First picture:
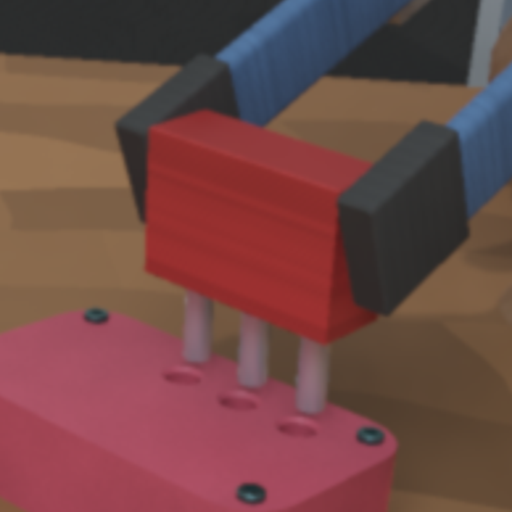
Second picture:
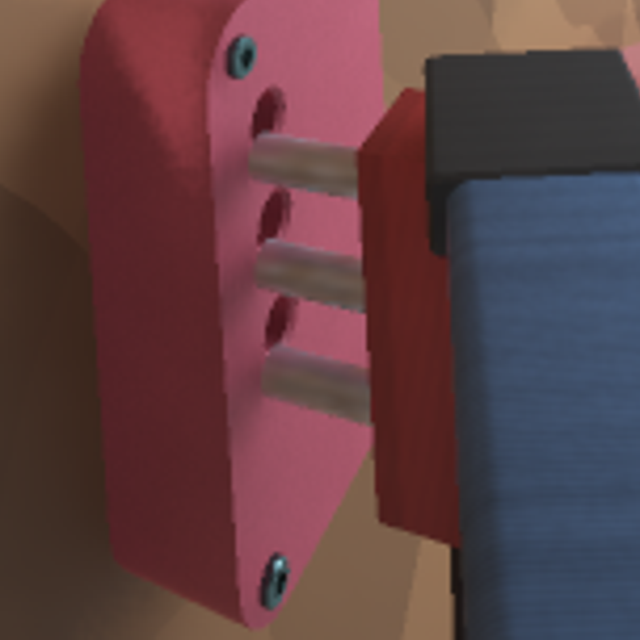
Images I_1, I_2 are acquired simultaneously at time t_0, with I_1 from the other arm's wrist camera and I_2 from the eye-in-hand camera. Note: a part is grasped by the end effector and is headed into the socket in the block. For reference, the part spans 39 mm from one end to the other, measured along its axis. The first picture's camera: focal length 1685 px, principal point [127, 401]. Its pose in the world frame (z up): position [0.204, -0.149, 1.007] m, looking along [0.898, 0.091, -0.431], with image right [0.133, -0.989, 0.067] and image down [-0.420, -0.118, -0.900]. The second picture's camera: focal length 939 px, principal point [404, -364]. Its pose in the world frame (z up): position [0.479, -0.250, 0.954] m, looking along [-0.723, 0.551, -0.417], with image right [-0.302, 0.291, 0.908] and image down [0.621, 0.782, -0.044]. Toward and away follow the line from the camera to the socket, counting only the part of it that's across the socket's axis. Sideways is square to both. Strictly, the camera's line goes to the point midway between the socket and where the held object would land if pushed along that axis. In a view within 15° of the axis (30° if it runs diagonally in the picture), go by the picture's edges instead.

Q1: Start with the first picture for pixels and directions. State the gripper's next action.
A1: Tilt the part's tail end 2 degrees right and 3 degrees farther from the camera, pivoting on its leading end. Move the part 1.7 mm left and 4.6 mm closer to the camera. Then push it straight in.
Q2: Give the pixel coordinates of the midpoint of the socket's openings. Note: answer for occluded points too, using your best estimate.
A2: [239, 400]
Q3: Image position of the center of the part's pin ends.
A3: [252, 380]
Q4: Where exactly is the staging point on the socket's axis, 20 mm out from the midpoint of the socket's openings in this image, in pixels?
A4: [251, 283]
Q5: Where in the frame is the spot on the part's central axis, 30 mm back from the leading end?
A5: [264, 206]
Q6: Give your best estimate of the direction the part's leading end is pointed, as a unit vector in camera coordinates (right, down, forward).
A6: [-0.03, 0.88, 0.47]
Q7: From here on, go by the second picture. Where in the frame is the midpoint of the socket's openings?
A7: [275, 221]
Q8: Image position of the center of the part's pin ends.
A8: [265, 263]
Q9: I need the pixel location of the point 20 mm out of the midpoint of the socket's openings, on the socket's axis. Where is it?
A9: [435, 261]
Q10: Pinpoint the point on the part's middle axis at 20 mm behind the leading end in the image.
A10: [436, 302]
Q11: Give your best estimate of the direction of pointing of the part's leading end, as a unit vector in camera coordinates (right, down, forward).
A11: [-0.93, 0.05, 0.36]
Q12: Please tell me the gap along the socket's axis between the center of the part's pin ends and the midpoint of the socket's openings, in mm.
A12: 1.6 mm
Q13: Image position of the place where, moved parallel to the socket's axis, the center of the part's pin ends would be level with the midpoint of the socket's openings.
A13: [252, 260]
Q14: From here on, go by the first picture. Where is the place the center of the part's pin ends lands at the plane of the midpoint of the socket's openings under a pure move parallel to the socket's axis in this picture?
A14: [251, 389]
